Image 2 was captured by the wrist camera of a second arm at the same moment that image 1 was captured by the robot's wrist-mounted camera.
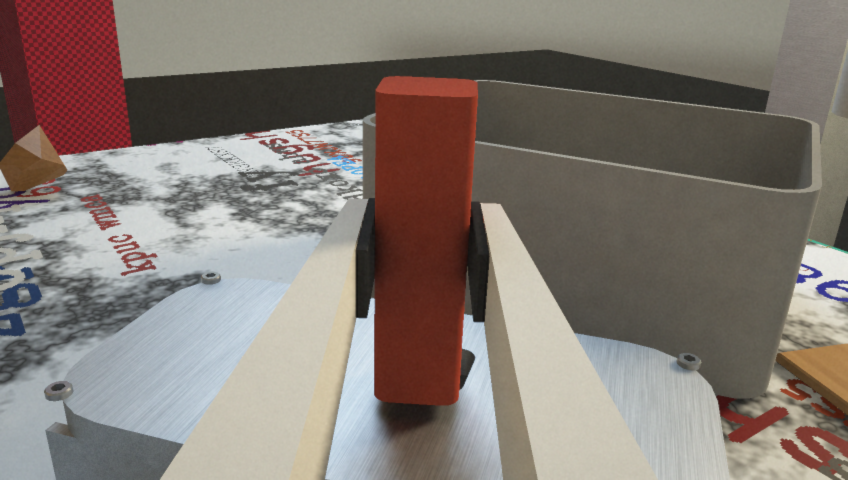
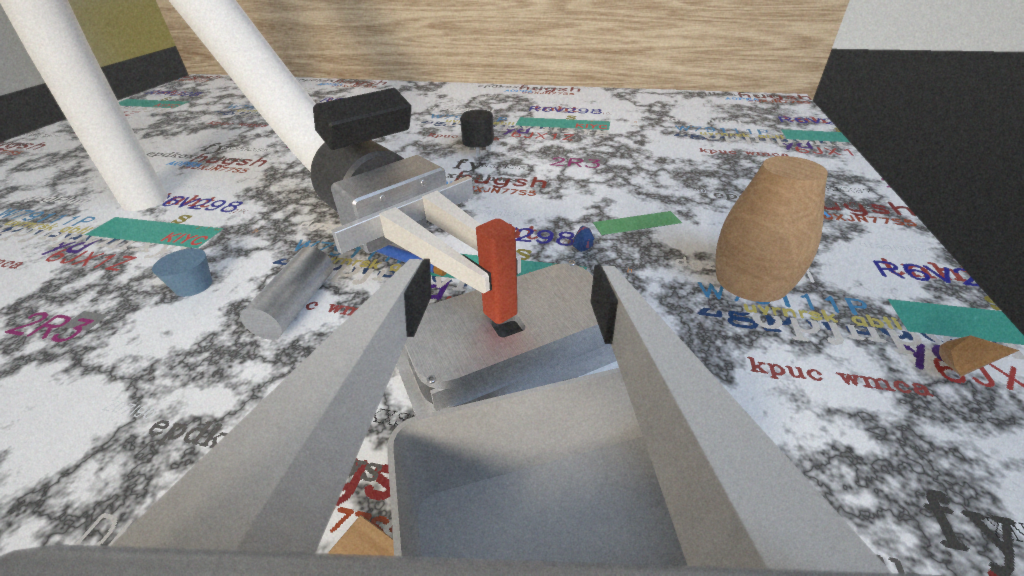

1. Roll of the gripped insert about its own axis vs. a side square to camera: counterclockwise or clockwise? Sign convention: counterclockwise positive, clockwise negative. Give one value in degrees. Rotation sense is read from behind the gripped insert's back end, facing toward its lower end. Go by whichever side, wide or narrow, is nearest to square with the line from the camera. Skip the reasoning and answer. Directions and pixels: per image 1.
-3
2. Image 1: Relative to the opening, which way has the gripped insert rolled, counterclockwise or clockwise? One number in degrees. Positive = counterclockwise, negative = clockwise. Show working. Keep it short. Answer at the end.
Across its lower end, its midline runs from [377, 376] to [459, 381]
Matched to the opening, that would run from [379, 371] to [457, 387]
So it's rolled about 13° counterclockwise
So: 13
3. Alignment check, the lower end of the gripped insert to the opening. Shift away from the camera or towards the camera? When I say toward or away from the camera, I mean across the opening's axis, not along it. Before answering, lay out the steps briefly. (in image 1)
Image 1: lower end at [418, 379], opening at [430, 364]
Image 2: lower end at [500, 311], opening at [507, 324]
Let g be the gap along the axis, d the offset away from image 1's camera, and s the offset to the right in image 1
s ≈ -2.6 mm
In image 1 it looks -3.2 mm out along the axis: 0.84 g + 0.54 d + 0.01 s = -3.2
In image 2 it looks 8.7 mm out along the axis: 0.72 g - 0.54 d - 0.43 s = 8.7
Solving: g = 2.8 mm, d = -10.3 mm
So: Away
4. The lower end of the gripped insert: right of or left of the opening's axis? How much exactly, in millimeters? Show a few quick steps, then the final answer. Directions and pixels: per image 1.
Lower end at [418, 379], opening at [430, 364]
Gap along the axis ≈ 2.8 mm
Pushed straight in, it lands at [417, 389]
Its miss has a component of 11.4 px left
Scale that way ≈ 4.39 px/mm
Offset = 11.4 / 4.39 = 2.6 mm
So: Left, 2.6 mm
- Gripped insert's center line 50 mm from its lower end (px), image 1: [425, 158]
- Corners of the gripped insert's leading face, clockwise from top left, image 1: [381, 354], [459, 359], [458, 406], [371, 401]
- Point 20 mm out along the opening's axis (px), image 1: [433, 288]
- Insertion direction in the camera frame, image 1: [-0.03, 0.92, 0.39]
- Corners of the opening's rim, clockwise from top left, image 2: [488, 320], [514, 311], [527, 329], [500, 338]
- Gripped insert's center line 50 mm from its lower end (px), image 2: [496, 248]
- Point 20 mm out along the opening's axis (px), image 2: [506, 301]
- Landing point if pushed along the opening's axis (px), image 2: [500, 315]
